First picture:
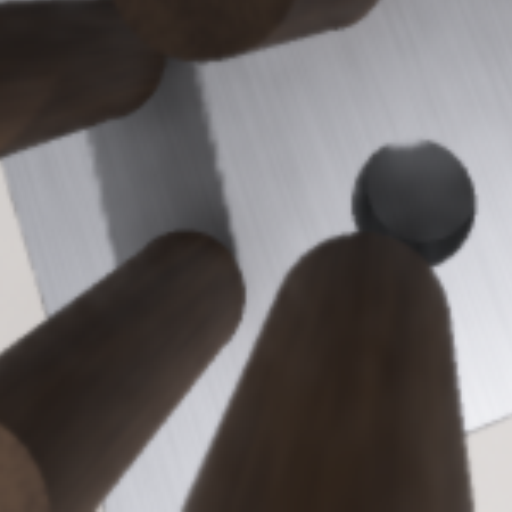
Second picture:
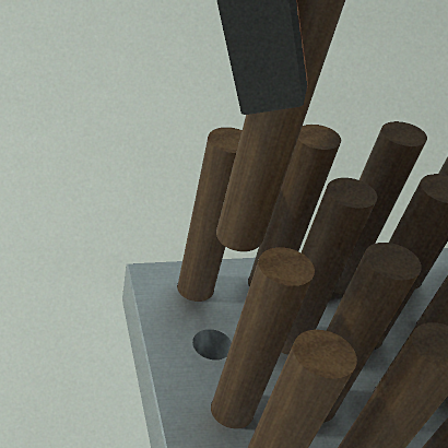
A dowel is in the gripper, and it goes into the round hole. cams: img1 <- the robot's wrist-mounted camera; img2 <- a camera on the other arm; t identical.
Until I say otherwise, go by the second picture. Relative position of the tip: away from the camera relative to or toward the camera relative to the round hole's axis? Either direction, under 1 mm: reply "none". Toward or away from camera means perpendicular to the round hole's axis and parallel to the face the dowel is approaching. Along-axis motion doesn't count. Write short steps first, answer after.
Tip at [239, 234], round hole at [212, 344]
Gap along the axis ≈ 41.4 mm
Pushed straight in, it lands at [209, 342]
Its miss has a component of 1.0 px away from the camera
Scale that way ≈ 2.58 px/mm
Offset = 1.0 / 2.58 = 0.4 mm
Answer: none
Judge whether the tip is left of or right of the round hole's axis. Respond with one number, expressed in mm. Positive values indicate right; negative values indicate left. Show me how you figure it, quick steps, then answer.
Tip at [239, 234], round hole at [212, 344]
Gap along the axis ≈ 41.4 mm
Pushed straight in, it lands at [209, 342]
Its miss has a component of 3.8 px left
Scale that way ≈ 3.49 px/mm
Offset = 3.8 / 3.49 = 1.1 mm
Answer: -1.1
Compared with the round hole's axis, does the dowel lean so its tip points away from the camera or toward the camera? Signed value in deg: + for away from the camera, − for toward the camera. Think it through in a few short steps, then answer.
Tip at [239, 234]
50 mm back along its center line: [298, 38]
If it were straight, that would be at [298, 29]
The difference has a component of 8.5 px toward the camera
At about 2.42 px/mm, that's 8.5 / 2.42 = 3.5 mm
Its rear end leans asin(3.5 / 50) = 4° that way, so its tip points away from the camera
Answer: +4
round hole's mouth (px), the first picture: [413, 203]
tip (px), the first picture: [360, 329]
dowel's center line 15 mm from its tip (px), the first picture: [350, 401]
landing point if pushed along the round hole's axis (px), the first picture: [408, 215]
